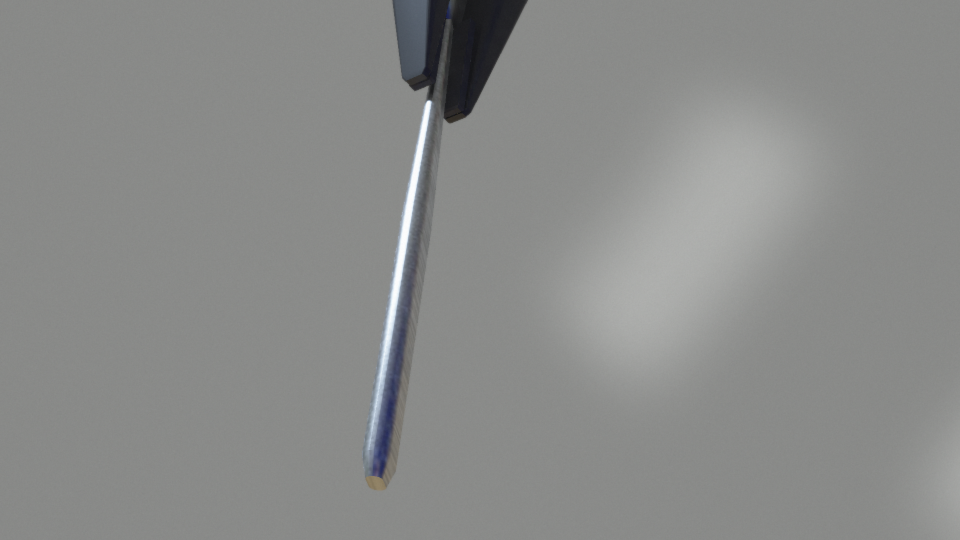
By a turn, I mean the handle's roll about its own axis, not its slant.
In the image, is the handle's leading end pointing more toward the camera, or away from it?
toward

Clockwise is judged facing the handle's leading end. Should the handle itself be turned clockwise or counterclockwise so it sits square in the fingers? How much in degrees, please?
29.8 degrees counterclockwise

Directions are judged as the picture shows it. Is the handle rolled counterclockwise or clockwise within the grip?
clockwise
